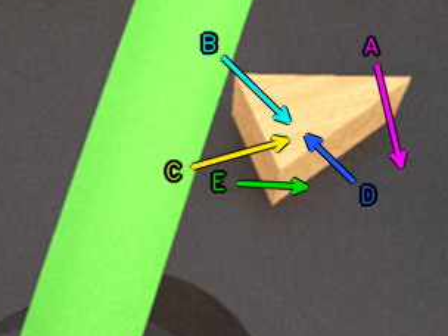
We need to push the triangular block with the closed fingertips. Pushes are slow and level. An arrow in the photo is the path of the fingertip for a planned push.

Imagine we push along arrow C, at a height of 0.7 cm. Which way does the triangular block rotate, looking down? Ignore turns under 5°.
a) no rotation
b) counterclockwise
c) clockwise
a
